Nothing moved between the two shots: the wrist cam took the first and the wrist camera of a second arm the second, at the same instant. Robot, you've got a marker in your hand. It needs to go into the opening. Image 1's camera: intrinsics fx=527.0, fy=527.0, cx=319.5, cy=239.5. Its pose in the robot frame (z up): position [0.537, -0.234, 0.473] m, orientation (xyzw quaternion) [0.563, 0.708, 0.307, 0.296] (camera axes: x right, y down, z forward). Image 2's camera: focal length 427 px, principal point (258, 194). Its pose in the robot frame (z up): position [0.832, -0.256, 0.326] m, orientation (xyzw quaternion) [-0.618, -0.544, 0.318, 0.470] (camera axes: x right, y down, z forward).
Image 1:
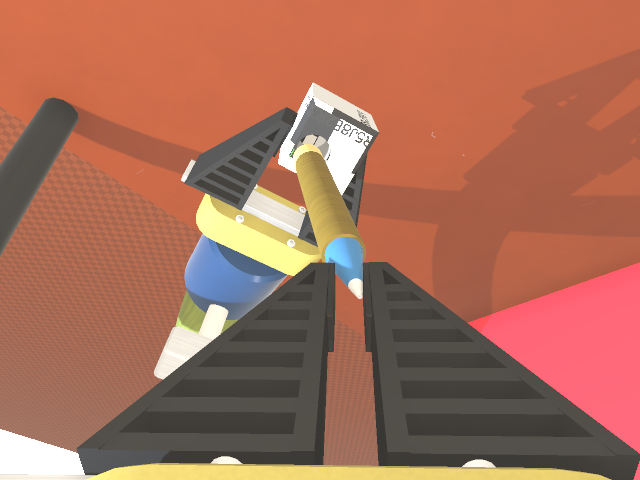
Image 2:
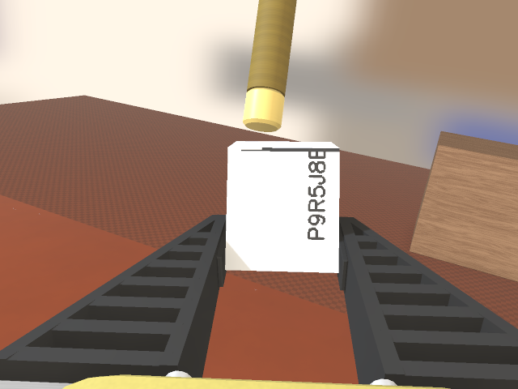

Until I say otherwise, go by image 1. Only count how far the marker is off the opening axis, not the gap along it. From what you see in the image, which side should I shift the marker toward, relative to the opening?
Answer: The right
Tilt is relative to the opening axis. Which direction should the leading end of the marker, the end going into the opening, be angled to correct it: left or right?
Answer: right
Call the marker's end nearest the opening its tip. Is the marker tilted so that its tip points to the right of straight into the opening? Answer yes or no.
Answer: no
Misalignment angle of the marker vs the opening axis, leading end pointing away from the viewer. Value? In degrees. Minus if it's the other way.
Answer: 0
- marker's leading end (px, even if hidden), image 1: (307, 157)
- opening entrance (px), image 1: (313, 151)
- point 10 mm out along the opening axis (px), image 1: (313, 158)
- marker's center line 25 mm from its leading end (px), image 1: (314, 175)
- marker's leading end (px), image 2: (261, 127)
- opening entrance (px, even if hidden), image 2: (266, 147)
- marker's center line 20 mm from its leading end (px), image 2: (268, 70)
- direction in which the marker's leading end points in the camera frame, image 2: [-0.13, 0.99, -0.11]
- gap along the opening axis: 6.4 mm
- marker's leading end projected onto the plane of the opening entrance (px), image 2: (261, 146)
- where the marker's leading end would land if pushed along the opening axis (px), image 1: (307, 153)
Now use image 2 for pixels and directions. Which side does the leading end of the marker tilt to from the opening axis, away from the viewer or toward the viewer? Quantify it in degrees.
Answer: toward, 3°
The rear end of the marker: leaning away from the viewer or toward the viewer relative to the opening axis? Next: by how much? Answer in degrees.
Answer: away, 3°
